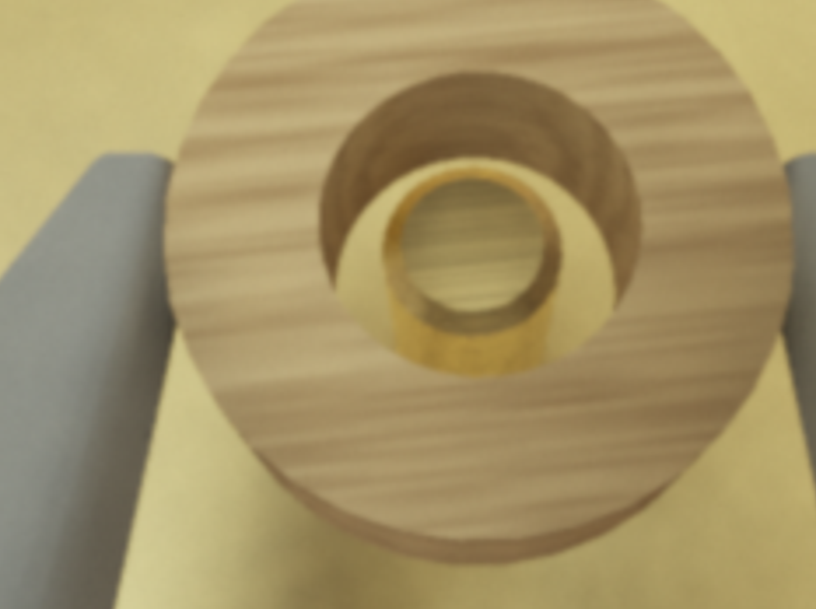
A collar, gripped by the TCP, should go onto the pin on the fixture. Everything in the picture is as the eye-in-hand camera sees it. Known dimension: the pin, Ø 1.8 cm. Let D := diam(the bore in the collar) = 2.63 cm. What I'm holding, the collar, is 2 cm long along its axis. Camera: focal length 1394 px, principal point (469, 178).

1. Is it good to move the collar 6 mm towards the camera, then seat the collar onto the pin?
Not yet. That move goes the wrong way. Swing the collar's tail end 2° away from the camera, pivoting on its bottom. Move the collar 6 mm away from the camera. Then push it straight on.

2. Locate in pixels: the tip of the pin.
(472, 242)

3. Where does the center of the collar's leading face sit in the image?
(475, 288)

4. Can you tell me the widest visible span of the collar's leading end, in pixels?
538

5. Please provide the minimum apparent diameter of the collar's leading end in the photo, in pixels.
516

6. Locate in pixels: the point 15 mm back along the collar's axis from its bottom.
(478, 237)

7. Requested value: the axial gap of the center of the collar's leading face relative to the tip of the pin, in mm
3

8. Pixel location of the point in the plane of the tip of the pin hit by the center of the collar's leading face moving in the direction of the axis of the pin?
(475, 296)

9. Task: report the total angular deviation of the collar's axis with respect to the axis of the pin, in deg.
2
